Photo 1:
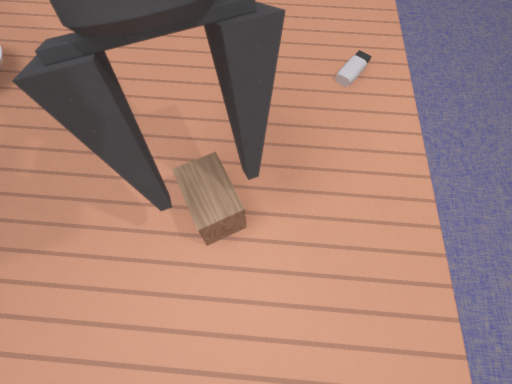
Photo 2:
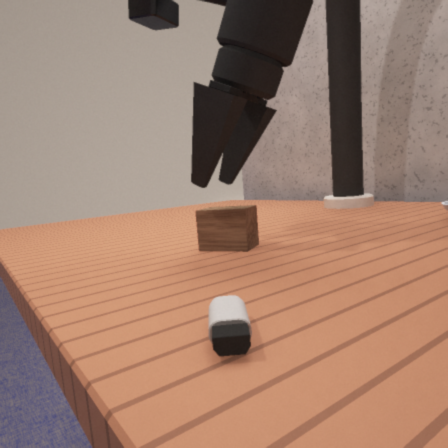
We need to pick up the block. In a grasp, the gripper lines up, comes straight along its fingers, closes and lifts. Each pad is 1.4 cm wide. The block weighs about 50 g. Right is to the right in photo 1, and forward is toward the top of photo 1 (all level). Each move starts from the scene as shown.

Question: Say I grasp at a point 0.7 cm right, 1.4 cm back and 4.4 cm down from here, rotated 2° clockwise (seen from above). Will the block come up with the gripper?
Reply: Yes.

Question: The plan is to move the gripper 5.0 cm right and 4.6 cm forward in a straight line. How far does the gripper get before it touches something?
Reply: All the way

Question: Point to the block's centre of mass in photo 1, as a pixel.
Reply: [211, 199]

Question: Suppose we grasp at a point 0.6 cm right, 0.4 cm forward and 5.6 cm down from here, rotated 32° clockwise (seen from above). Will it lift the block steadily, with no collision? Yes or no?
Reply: No

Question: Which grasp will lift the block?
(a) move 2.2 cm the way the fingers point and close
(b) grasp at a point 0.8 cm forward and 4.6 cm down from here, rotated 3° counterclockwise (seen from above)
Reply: (b)

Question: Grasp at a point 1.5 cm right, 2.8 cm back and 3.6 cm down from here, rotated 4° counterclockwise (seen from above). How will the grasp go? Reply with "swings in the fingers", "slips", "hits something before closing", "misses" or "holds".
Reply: misses

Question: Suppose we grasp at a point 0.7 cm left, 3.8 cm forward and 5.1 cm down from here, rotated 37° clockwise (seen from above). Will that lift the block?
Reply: No.

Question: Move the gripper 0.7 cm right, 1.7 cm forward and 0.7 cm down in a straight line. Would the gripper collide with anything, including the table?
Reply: No.

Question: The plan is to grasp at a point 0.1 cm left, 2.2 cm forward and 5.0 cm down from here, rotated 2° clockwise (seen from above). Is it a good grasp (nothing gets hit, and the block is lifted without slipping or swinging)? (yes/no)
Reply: no

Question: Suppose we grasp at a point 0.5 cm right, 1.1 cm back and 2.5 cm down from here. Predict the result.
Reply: It's held firmly, and lifts cleanly.

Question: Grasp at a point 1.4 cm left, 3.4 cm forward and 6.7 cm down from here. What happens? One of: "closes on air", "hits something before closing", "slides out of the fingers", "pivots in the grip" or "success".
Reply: hits something before closing
